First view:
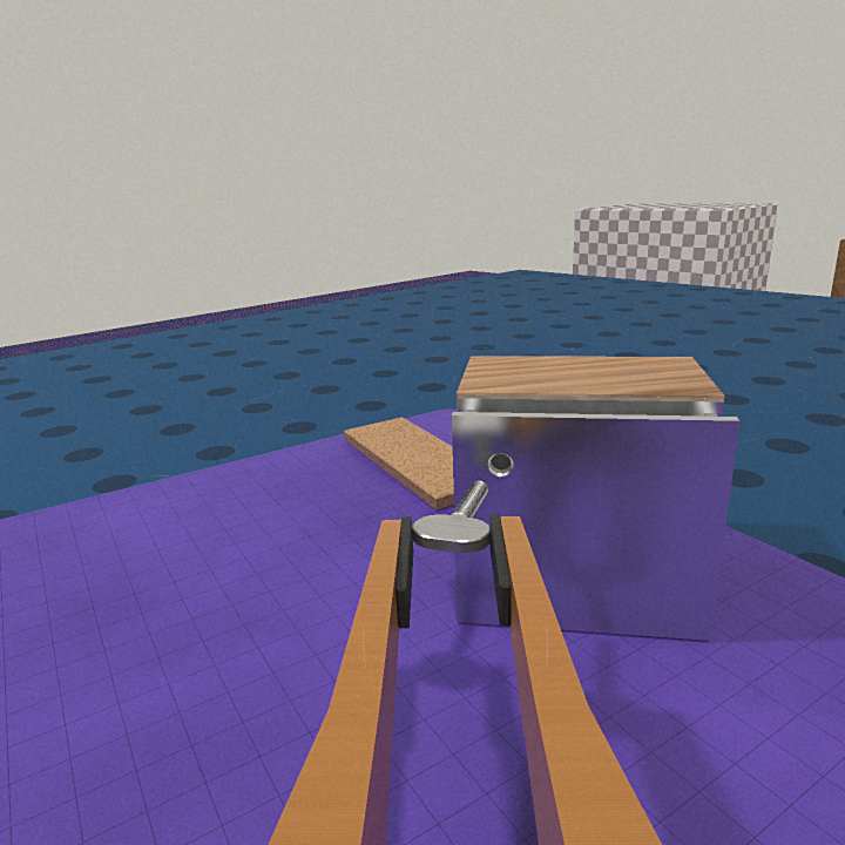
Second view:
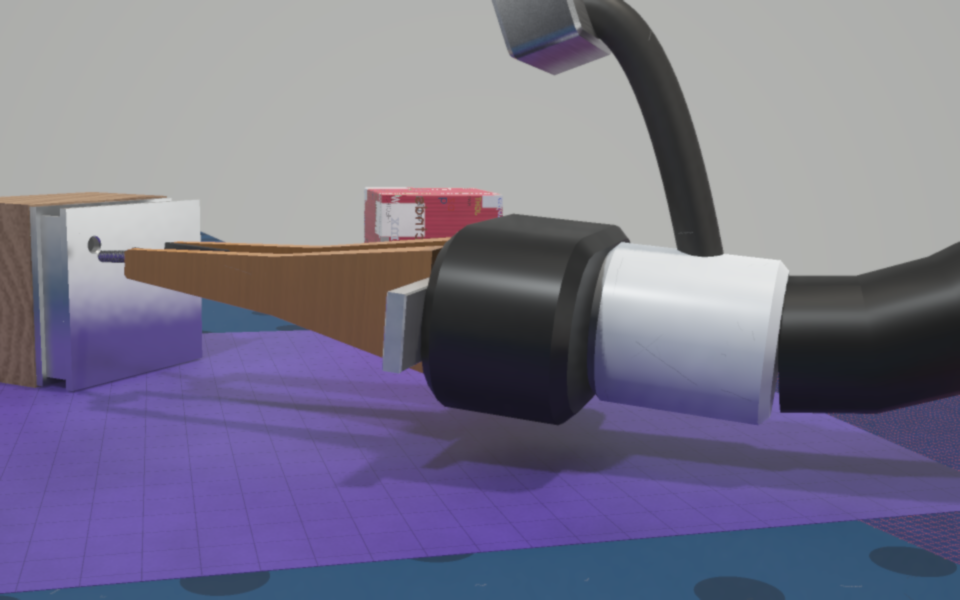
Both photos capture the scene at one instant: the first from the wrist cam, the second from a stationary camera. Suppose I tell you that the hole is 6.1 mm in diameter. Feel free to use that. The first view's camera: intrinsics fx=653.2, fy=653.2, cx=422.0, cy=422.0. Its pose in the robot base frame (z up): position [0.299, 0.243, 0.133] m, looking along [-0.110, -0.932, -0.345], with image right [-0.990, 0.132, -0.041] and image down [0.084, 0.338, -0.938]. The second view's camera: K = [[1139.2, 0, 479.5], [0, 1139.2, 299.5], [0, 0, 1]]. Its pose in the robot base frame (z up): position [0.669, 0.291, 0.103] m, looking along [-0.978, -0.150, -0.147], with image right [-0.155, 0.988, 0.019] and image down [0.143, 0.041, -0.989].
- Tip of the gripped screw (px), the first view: (479, 488)
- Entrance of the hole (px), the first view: (500, 464)
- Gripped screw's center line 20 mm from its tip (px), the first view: (460, 518)
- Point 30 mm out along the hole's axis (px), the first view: (493, 514)
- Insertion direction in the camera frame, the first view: [0.17, -0.35, 0.92]
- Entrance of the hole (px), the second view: (94, 244)
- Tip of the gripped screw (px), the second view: (102, 256)
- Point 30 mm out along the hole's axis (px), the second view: (154, 249)
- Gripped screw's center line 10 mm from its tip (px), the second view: (119, 256)
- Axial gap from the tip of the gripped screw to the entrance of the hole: 9.1 mm
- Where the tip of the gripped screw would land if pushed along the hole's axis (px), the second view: (84, 254)
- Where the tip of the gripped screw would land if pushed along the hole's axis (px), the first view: (482, 474)
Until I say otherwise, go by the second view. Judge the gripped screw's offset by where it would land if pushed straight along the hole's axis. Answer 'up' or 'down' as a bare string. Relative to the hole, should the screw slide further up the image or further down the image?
up
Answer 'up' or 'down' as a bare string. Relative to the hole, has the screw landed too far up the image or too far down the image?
down
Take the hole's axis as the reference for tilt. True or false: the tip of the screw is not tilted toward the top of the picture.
True
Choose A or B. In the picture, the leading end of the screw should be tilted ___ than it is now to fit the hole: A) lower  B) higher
B
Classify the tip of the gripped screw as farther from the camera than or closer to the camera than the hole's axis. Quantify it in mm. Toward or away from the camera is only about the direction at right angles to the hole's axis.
4.6 mm closer
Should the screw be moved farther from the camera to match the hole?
Yes
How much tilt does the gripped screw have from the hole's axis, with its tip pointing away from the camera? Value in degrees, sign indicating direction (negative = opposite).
9
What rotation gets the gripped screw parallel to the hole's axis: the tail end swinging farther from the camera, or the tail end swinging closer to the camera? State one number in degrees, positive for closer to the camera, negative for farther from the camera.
-9
